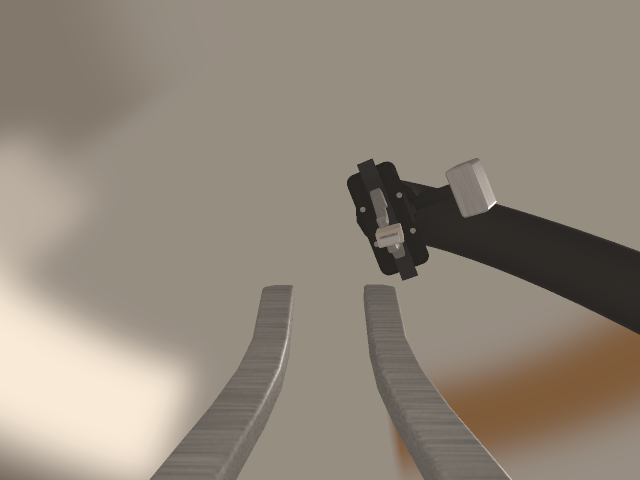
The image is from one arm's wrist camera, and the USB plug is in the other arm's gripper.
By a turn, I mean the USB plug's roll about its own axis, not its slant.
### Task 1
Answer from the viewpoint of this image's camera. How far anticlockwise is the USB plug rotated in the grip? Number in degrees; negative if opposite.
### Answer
-6.4

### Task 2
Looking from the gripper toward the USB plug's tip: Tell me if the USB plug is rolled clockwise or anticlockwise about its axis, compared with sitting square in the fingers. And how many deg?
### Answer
Anticlockwise, 6.4°

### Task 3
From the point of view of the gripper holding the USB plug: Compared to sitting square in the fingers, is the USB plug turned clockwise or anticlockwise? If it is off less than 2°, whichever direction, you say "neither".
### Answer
Anticlockwise
